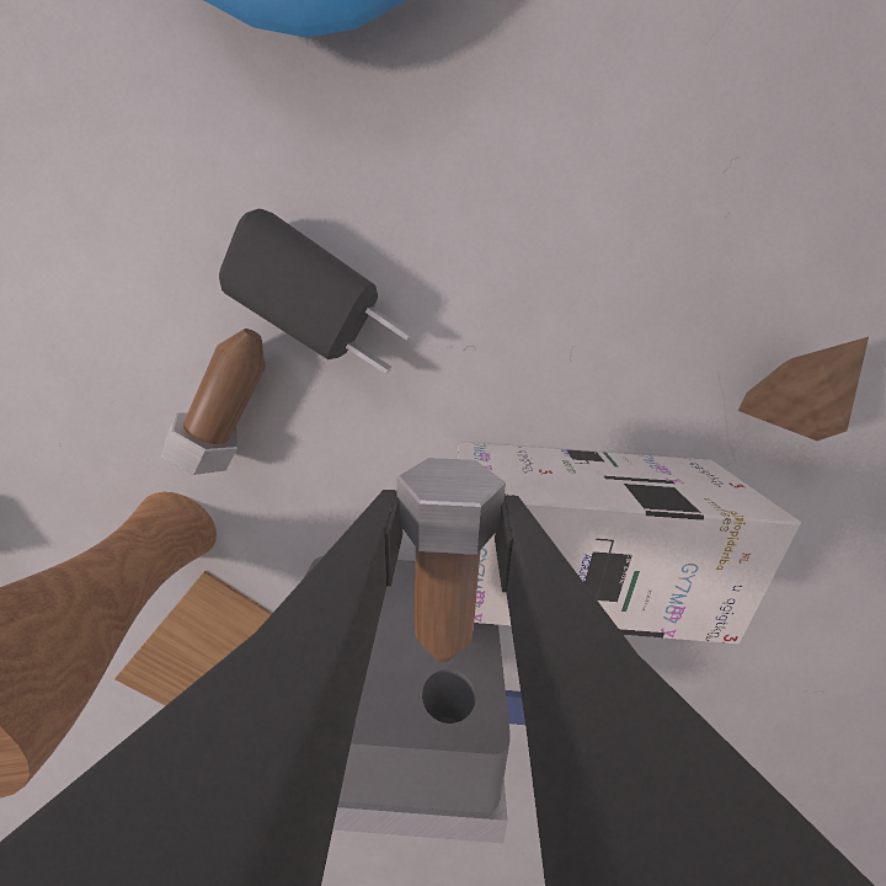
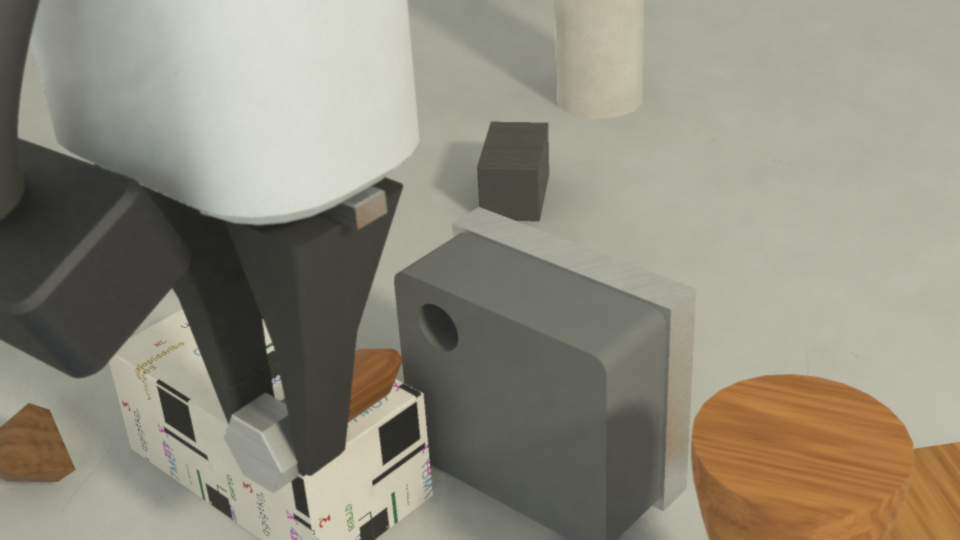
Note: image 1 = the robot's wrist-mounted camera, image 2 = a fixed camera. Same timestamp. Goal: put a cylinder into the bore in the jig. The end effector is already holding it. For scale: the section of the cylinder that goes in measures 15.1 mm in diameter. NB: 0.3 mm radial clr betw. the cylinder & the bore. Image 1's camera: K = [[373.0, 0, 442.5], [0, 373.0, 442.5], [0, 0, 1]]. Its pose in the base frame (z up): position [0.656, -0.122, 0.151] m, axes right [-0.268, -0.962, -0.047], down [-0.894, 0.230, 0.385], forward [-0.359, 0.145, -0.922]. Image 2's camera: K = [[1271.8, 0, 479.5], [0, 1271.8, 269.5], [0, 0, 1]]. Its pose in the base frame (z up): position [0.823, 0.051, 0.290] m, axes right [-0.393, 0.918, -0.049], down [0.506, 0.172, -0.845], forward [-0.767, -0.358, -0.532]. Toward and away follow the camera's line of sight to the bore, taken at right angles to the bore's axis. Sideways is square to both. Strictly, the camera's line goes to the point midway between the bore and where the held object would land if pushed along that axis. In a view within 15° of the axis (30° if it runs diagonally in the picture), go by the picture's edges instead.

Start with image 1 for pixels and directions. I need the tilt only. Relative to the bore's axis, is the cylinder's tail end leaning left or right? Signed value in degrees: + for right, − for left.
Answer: 0
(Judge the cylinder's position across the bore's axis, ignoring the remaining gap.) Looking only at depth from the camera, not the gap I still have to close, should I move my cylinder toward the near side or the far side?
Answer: Toward the far side.
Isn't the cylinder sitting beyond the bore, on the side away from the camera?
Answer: No
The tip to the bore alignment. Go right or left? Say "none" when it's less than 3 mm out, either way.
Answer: none
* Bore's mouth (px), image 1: x=448, y=694
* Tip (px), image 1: x=442, y=652
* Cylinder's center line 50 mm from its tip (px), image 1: x=450, y=488
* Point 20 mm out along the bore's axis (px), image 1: x=451, y=646
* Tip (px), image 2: x=395, y=356
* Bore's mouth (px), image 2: x=438, y=327
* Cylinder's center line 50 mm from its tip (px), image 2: x=259, y=449
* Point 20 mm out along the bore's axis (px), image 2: x=390, y=360
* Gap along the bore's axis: 20.3 mm
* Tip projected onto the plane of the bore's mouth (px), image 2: x=443, y=323
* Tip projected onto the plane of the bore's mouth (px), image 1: x=440, y=702
